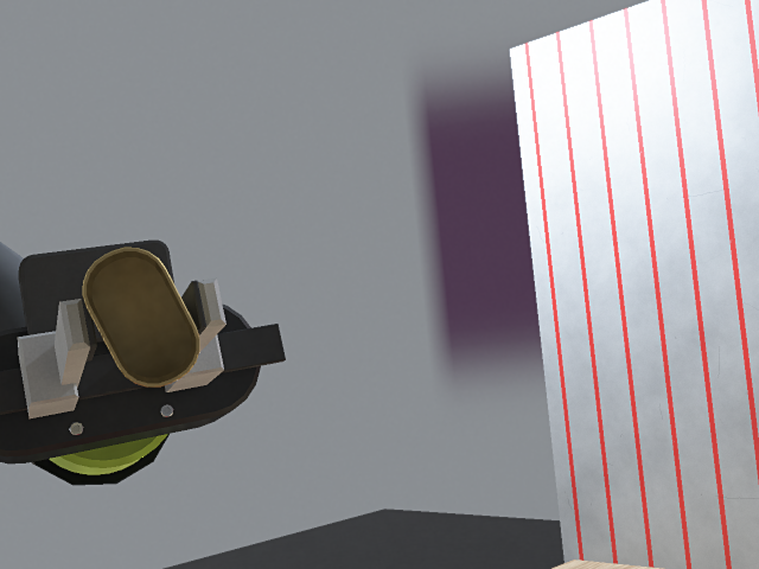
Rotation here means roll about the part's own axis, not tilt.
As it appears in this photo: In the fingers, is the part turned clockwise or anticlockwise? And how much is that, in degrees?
anticlockwise, 17.7 deg
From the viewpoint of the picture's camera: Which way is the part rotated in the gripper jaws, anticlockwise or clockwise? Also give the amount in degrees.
anticlockwise, 17.7 deg
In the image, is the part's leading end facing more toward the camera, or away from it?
toward
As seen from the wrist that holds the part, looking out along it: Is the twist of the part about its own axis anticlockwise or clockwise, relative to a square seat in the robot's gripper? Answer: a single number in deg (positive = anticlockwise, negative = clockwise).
-17.7
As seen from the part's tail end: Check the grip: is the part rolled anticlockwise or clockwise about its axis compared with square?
clockwise
